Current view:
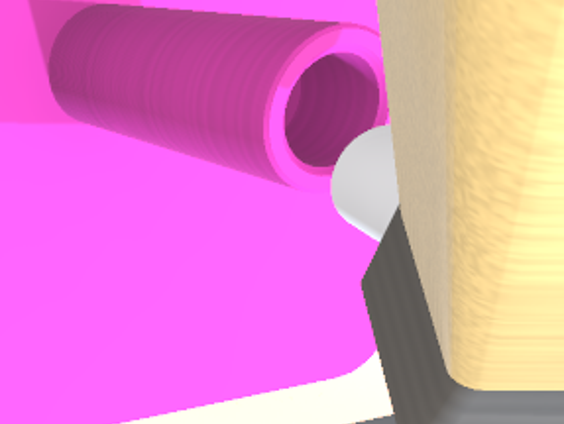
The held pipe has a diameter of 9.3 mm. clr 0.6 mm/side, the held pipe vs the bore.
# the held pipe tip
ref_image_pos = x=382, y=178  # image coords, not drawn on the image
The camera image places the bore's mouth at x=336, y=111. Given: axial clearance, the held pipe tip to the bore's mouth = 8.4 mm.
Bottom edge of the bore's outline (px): x=317, y=167
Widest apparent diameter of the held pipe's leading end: 114 px
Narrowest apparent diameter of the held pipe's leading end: 93 px
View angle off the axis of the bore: 37 deg
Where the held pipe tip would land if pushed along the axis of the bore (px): x=327, y=163
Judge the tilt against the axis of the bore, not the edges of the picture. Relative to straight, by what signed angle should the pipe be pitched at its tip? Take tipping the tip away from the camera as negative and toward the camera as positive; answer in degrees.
+17°
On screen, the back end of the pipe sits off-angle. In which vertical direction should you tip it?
Up
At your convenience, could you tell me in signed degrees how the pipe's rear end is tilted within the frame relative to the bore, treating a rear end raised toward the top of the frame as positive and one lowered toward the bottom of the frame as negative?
-4°
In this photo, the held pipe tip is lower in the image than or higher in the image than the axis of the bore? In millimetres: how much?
Lower, 4.7 mm
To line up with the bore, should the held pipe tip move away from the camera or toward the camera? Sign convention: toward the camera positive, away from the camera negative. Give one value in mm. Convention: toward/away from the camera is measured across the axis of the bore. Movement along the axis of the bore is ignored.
1.0
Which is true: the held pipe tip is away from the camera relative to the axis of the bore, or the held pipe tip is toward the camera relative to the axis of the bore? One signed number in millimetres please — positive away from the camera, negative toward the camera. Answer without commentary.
1.0
